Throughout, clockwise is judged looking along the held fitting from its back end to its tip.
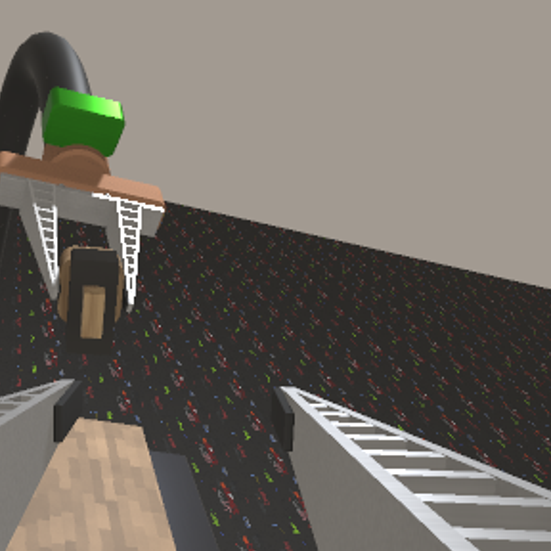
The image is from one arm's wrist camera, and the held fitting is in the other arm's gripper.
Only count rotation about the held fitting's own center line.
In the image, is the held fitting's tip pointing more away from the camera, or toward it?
toward

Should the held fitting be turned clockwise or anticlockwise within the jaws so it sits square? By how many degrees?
anticlockwise, 9°

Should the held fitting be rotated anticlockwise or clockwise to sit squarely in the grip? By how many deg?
anticlockwise, 9°
